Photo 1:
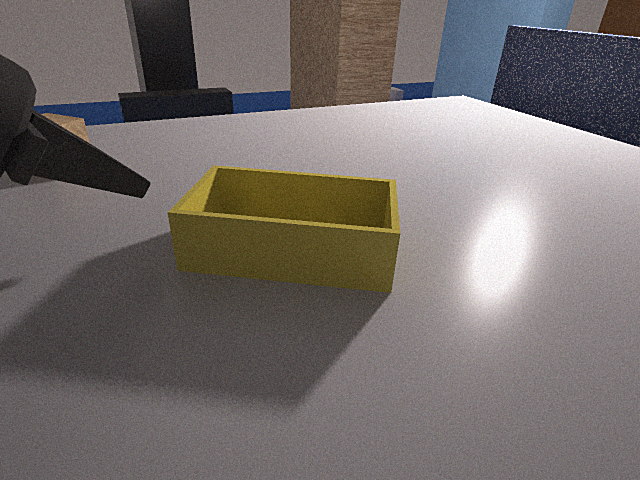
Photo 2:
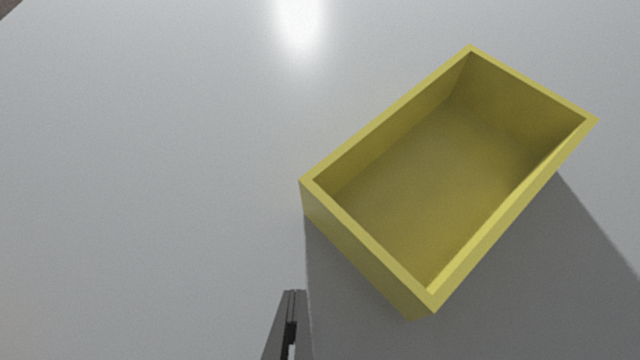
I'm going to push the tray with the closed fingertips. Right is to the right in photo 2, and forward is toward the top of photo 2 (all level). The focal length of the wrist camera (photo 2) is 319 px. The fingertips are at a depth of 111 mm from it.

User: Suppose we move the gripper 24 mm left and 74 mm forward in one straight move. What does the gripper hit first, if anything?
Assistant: Nothing
